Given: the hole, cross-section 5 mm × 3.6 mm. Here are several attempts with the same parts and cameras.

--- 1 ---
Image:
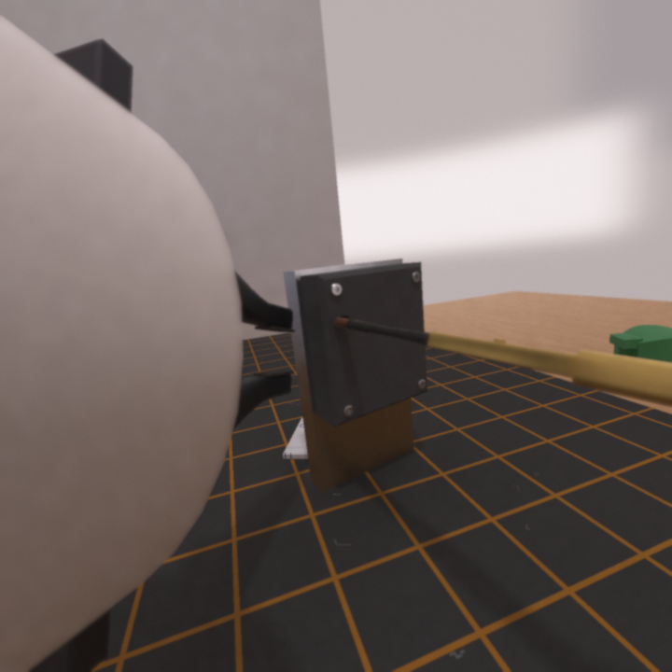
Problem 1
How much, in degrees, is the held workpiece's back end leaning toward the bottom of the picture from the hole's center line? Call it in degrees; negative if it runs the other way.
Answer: 0

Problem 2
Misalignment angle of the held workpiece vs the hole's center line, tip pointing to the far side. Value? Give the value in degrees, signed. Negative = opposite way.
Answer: 2

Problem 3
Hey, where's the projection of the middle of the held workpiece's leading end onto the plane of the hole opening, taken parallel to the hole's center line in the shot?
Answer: (338, 322)

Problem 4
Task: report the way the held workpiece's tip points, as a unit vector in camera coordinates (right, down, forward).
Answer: [-0.49, -0.13, 0.86]

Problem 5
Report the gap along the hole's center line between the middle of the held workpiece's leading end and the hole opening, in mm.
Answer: 0.8

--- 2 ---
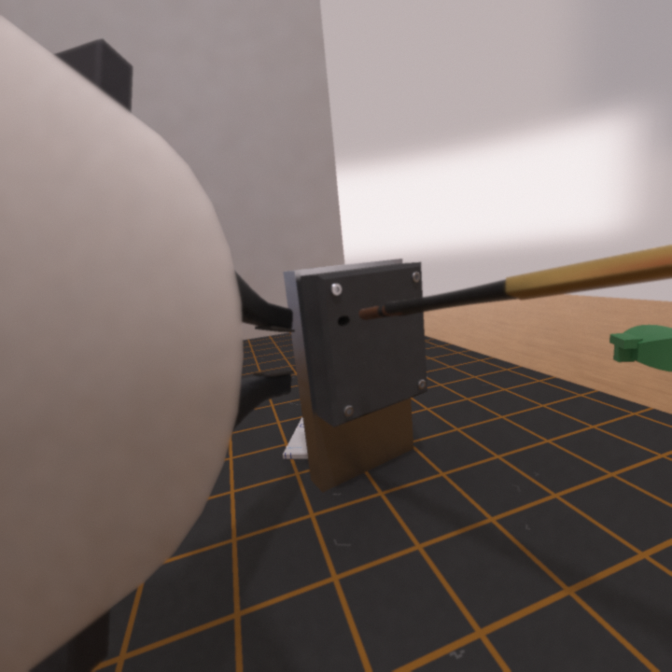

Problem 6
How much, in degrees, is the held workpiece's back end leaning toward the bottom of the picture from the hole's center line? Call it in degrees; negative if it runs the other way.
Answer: -12

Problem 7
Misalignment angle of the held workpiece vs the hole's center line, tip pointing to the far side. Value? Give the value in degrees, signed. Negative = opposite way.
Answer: -7

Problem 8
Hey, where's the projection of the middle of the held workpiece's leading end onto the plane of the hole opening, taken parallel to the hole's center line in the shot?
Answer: (342, 311)

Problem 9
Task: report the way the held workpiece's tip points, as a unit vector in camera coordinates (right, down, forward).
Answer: [-0.63, 0.07, 0.77]

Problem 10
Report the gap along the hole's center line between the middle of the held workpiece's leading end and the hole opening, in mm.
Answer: 12.6

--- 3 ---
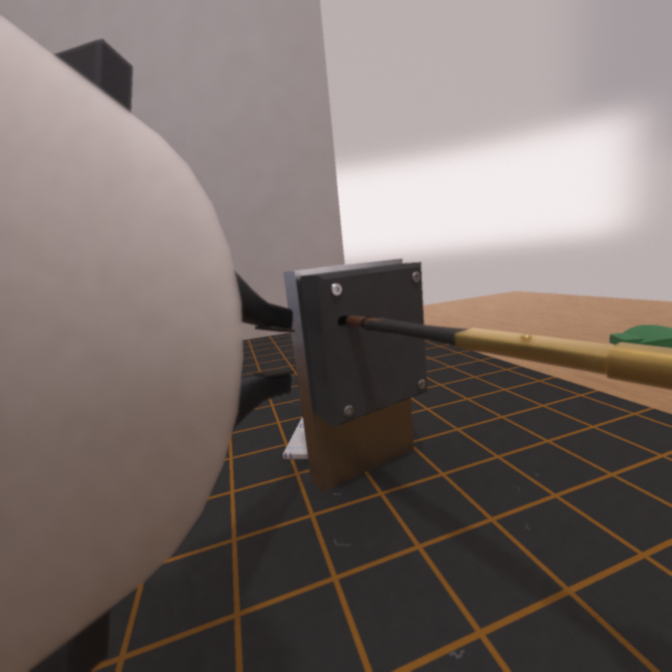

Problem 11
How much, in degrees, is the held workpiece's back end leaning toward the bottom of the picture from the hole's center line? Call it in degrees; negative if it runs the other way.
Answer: -1

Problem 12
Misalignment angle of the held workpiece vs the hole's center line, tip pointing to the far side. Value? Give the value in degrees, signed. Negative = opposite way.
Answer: -3

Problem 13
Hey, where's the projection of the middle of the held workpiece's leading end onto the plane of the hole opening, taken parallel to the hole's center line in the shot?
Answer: (350, 320)

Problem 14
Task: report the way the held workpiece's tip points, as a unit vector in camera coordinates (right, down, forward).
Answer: [-0.56, -0.13, 0.82]

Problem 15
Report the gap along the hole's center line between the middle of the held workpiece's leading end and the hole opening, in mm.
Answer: 0.3

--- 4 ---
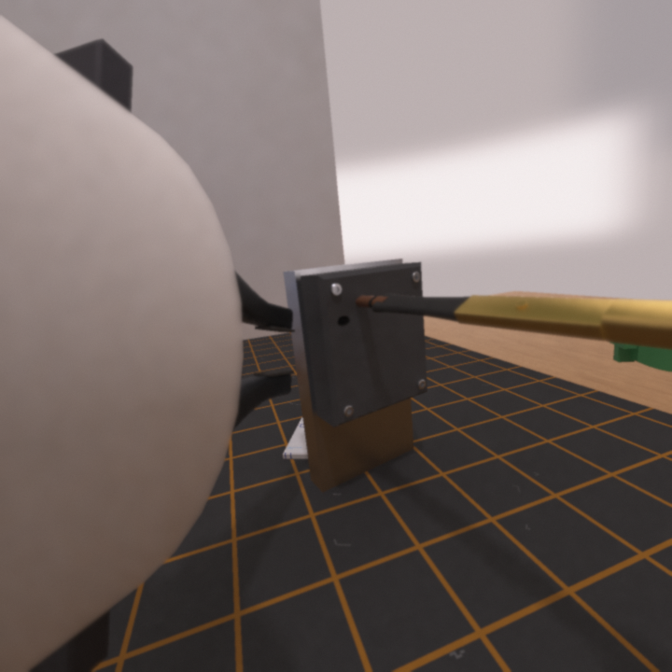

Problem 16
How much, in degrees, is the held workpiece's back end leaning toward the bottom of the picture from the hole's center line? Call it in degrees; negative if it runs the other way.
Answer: 0

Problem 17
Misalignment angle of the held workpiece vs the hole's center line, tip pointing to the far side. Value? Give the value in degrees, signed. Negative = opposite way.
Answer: 2

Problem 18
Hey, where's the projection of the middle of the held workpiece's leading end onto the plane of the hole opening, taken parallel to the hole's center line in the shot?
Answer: (360, 301)

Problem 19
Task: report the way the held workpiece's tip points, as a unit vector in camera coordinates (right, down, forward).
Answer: [-0.49, -0.13, 0.86]

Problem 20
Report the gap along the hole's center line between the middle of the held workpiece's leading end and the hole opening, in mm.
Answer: 0.2
